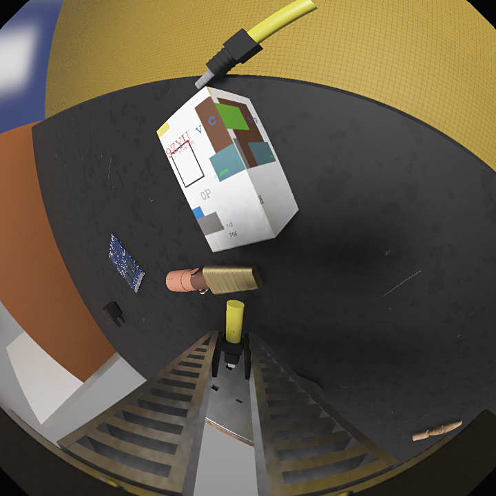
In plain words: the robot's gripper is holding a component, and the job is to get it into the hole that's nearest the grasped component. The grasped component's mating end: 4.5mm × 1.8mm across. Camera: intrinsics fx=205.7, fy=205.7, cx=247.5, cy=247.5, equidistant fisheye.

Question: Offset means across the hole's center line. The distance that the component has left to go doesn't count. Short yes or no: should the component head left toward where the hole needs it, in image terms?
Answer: Yes
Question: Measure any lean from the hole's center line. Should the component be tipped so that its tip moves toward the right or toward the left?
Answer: Its tip should move toward the left.
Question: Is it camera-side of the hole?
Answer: Yes.
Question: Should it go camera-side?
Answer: No.
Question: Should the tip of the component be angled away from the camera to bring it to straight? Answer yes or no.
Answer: yes
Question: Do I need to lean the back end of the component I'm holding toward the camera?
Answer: Yes.
